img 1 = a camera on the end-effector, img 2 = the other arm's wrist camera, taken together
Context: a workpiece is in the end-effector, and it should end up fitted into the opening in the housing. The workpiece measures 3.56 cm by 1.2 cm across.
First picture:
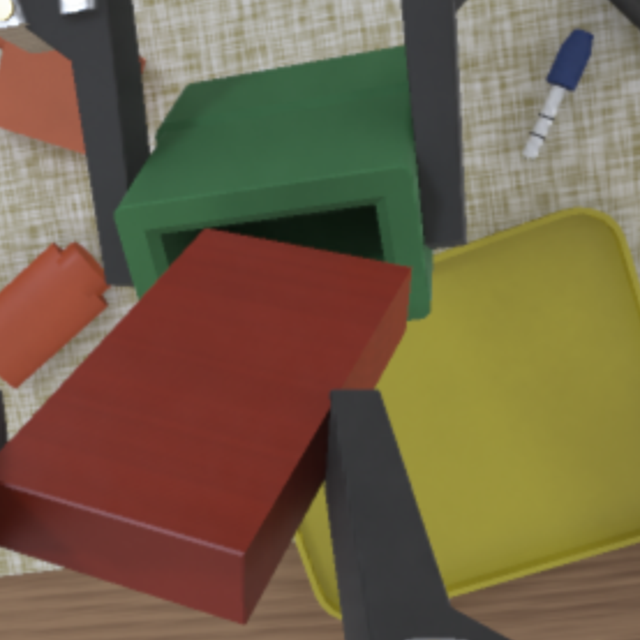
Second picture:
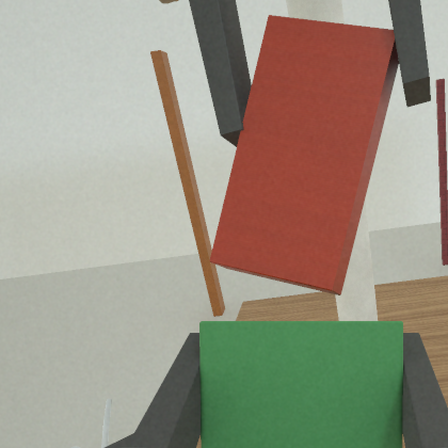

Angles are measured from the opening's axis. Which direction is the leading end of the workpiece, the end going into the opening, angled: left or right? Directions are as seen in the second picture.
left
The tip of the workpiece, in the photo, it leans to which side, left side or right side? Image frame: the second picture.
left
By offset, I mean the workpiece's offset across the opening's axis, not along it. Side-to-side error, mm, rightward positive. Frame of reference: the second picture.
-7.8 mm
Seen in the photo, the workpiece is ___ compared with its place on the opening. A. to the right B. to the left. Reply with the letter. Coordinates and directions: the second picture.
B
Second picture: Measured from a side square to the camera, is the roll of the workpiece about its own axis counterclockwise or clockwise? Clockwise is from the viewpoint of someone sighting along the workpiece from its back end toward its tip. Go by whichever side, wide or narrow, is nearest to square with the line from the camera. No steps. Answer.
Clockwise
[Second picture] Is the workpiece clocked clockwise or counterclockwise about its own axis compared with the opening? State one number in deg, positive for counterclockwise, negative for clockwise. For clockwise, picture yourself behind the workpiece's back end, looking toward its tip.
-13
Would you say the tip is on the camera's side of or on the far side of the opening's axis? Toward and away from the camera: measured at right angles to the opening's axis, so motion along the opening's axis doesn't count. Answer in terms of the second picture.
Camera's side
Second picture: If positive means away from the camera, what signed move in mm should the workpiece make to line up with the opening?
+1.4 mm
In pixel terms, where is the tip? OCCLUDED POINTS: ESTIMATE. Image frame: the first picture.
[304, 278]
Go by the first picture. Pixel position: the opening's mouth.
[271, 263]
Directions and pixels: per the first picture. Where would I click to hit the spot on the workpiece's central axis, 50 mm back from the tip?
[175, 457]
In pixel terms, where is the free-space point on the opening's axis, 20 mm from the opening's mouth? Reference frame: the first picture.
[254, 318]
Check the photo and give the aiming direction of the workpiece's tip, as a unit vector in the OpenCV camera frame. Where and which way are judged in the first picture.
[0.41, -0.56, 0.72]
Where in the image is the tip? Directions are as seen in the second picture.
[276, 279]
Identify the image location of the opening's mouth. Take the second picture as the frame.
[304, 320]
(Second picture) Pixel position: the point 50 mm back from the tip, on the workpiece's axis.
[319, 102]
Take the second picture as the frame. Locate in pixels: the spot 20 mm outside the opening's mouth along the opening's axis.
[303, 250]
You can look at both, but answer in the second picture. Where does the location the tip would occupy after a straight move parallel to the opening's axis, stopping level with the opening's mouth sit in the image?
[276, 321]
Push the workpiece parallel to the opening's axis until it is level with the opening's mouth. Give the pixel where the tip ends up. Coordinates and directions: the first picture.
[312, 247]
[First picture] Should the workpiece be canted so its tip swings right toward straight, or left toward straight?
Left
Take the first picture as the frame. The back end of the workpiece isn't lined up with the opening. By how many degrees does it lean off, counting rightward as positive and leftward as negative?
-13°
